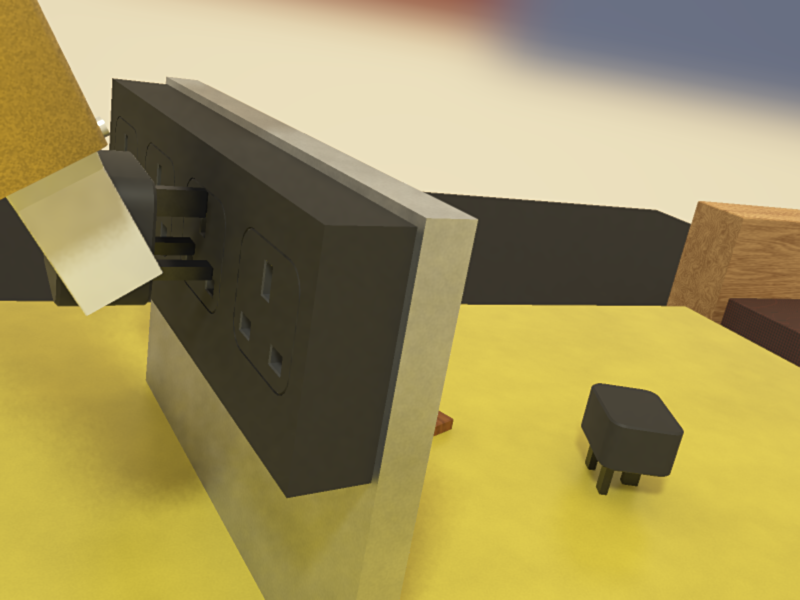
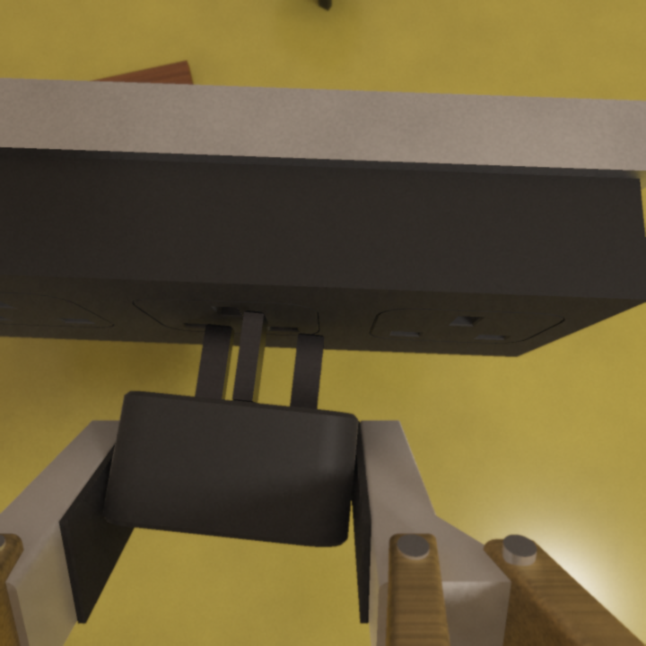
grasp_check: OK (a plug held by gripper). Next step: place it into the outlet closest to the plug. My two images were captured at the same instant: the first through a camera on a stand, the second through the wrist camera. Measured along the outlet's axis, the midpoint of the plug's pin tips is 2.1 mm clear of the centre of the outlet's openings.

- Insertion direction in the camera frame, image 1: [0.85, -0.03, 0.52]
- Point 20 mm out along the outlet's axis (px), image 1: [134, 243]
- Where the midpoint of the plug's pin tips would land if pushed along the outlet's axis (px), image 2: [261, 313]
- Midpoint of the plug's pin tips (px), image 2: [261, 322]
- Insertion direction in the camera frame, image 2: [0.04, -0.97, 0.22]
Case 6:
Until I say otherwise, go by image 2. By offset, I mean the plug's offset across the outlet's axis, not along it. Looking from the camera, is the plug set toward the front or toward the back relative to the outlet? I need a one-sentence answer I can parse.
It is set toward the front.
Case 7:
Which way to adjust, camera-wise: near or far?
Far.
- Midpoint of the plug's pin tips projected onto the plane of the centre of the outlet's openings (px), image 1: [211, 227]
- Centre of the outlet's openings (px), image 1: [201, 244]
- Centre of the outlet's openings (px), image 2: [233, 319]
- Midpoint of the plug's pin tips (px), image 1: [204, 227]
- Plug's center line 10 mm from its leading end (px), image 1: [169, 226]
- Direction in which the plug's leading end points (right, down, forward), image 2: [0.10, -0.97, 0.22]
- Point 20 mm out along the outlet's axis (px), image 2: [226, 404]
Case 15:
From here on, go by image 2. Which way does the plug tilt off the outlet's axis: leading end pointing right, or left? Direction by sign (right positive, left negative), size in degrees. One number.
3.4
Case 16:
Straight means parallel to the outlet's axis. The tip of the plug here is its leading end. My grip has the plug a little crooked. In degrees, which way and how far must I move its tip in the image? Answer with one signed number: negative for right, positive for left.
3.4°
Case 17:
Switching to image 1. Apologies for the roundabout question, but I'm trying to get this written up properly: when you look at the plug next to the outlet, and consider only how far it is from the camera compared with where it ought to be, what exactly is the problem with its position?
It's too close to the camera
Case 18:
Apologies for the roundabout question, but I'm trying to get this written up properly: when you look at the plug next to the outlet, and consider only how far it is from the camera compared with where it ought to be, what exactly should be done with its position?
Move it farther from the camera
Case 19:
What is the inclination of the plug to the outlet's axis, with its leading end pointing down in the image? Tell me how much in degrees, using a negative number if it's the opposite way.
0.8
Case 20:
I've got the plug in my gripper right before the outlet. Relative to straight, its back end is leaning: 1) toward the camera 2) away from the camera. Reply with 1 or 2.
2
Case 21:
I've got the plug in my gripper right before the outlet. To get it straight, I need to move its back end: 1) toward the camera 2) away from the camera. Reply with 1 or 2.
1
